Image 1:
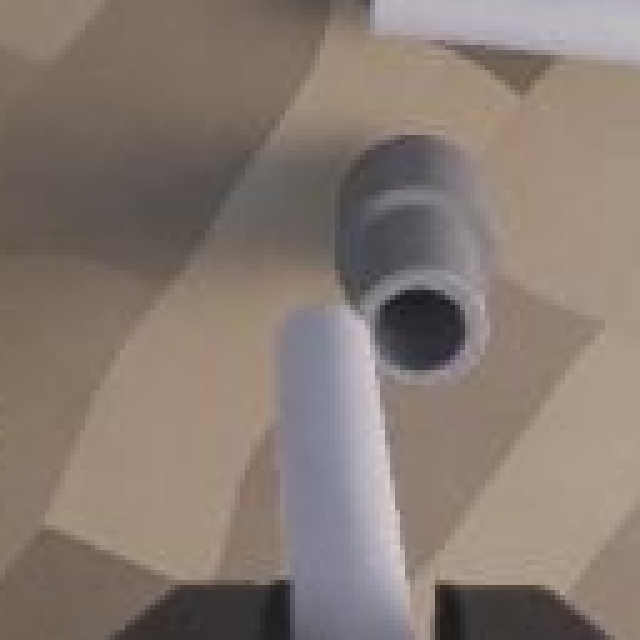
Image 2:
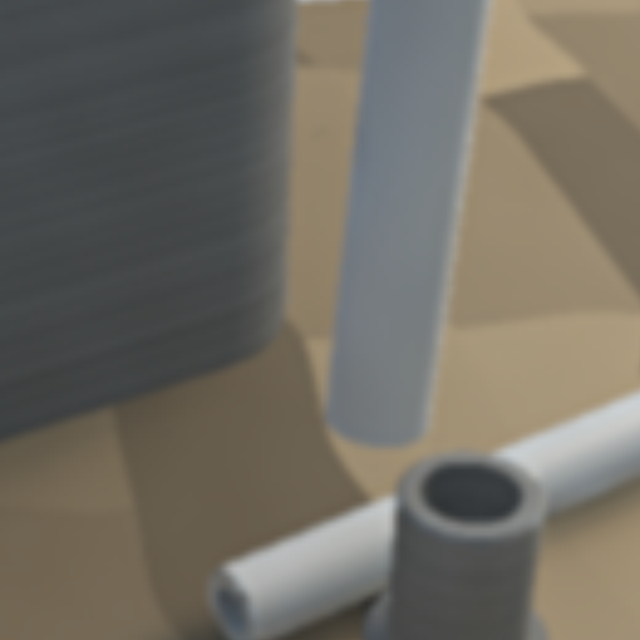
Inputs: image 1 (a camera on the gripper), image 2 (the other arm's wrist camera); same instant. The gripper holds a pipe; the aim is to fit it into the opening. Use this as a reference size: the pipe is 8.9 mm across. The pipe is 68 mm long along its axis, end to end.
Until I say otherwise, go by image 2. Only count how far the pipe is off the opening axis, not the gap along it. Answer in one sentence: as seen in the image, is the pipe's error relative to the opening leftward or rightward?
Its error is leftward.
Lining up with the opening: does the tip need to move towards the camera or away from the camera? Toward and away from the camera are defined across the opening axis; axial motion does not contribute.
Away
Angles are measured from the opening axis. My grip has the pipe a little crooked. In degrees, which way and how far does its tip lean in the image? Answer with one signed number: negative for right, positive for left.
3°
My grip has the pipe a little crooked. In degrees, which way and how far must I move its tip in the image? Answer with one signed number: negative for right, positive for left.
-3°
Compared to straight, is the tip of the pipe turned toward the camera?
Yes
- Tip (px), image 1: [322, 346]
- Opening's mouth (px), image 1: [419, 330]
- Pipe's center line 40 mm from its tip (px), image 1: [345, 593]
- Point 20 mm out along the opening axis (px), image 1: [424, 430]
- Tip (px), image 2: [377, 418]
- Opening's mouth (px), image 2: [471, 492]
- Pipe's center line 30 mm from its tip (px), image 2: [420, 82]
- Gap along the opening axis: 10 mm
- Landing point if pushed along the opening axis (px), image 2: [370, 515]
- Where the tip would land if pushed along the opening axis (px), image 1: [325, 299]
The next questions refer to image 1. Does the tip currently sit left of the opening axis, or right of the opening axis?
Left
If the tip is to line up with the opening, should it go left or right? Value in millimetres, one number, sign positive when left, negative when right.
-9
